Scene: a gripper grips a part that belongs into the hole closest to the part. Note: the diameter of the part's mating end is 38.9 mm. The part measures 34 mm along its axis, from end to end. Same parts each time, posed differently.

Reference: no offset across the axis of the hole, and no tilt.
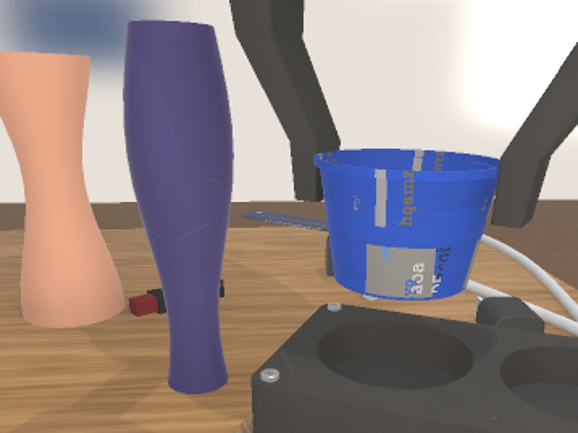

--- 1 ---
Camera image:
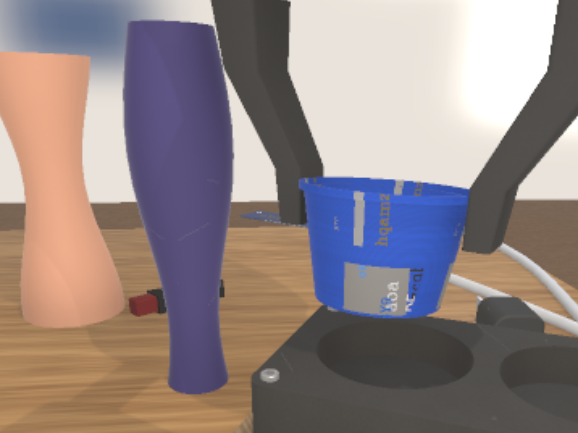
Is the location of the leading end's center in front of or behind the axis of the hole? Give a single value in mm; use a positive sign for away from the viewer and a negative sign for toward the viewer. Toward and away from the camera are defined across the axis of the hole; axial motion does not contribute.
3.9

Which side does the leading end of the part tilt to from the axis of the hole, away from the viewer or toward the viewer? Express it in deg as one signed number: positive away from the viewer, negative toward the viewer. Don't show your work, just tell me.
-4.2
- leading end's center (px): [377, 298]

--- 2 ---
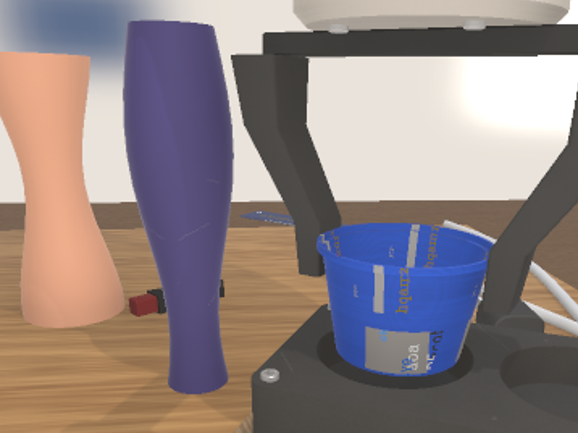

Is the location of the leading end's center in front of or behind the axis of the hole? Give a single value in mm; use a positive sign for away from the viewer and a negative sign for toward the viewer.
2.2

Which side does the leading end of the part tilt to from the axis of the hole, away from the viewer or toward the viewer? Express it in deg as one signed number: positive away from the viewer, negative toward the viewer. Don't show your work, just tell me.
0.0
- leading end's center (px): [397, 347]

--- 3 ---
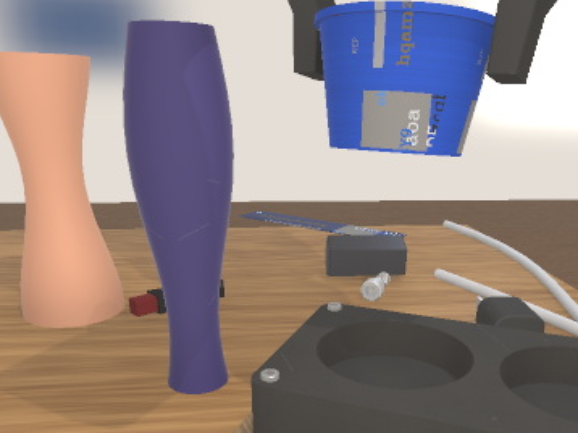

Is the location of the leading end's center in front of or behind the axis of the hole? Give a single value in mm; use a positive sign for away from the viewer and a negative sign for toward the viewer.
15.6

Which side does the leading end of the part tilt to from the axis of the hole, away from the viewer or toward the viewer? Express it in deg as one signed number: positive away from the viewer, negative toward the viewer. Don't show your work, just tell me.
-5.1
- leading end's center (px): [394, 151]

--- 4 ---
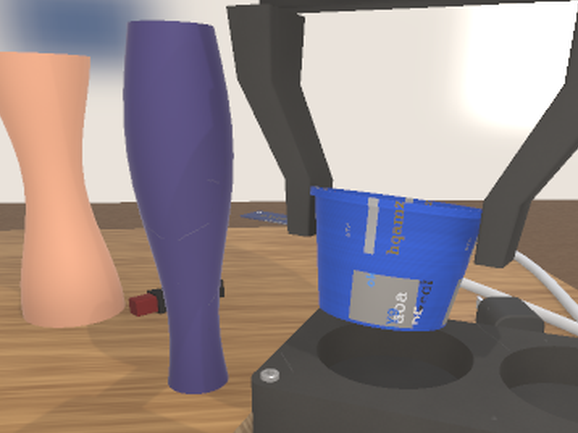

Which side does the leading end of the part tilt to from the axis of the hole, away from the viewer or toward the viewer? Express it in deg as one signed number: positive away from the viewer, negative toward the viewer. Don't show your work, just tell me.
-8.4
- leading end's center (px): [381, 312]

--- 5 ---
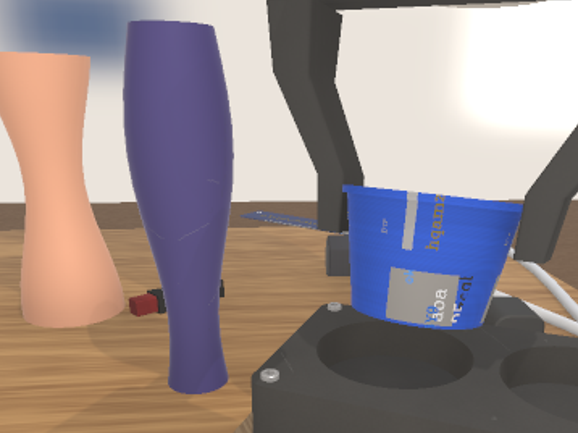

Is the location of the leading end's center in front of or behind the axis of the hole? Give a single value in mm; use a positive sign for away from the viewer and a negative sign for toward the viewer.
-2.8

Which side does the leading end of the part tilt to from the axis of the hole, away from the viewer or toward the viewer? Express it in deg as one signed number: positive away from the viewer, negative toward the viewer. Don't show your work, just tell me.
-9.8
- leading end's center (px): [416, 312]

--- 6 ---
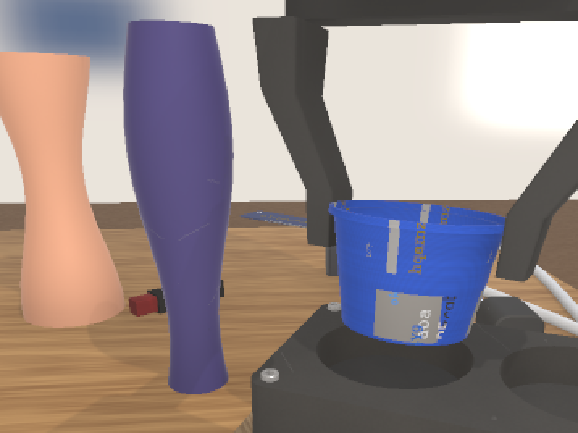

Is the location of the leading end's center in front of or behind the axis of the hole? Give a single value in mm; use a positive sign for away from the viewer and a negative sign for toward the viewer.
0.7

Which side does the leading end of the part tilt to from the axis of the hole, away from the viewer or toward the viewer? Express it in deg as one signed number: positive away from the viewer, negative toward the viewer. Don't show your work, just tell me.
-5.1
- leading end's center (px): [404, 323]

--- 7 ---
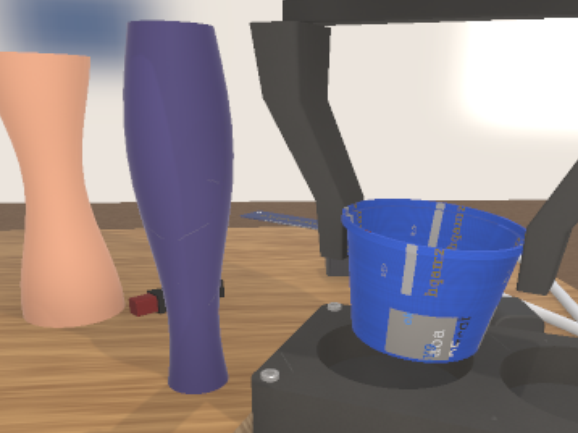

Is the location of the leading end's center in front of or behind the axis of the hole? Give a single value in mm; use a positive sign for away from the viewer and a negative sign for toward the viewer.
-1.4

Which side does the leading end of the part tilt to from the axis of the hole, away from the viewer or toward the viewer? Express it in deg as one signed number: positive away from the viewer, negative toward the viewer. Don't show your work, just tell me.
2.0
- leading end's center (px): [415, 331]
